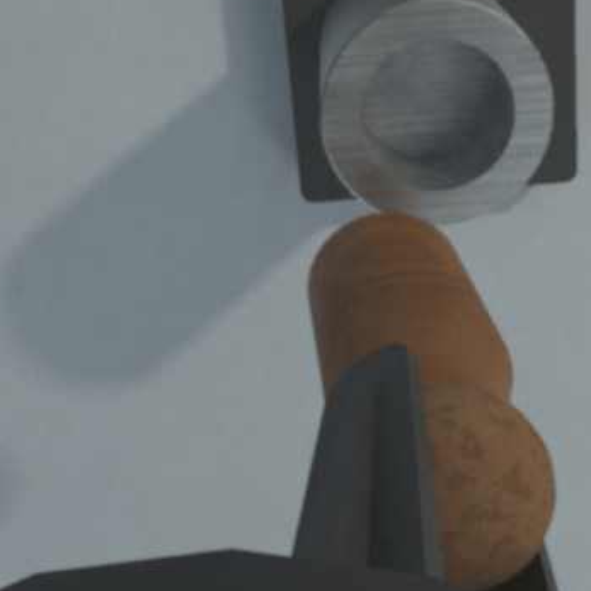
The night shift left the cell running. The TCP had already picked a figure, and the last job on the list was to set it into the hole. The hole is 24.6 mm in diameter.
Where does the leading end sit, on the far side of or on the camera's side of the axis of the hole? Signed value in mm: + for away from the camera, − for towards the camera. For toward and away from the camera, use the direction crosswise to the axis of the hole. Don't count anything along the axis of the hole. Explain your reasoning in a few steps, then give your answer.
Leading end at (385, 285), hole at (437, 116)
Gap along the axis ≈ 18.9 mm
Pushed straight in, it lands at (379, 240)
Its miss has a component of 108.0 px away from the camera
Scale that way ≈ 5.96 px/mm
Offset = 108.0 / 5.96 = 18.1 mm
Final answer: 18.1

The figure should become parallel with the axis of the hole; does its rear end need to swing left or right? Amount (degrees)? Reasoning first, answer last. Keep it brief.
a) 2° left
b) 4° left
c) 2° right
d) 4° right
Leading end at (385, 285)
50 mm back along its center line: (443, 460)
If it were straight, that would be at (409, 469)
The difference has a component of 35.4 px right
At about 9.39 px/mm, that's 35.4 / 9.39 = 3.8 mm
Its rear end leans asin(3.8 / 50) = 4° that way, so its leading end points left
Final answer: b

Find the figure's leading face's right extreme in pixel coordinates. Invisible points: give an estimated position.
(458, 267)

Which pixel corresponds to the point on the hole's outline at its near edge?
(420, 40)

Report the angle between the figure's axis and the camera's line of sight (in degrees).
23°
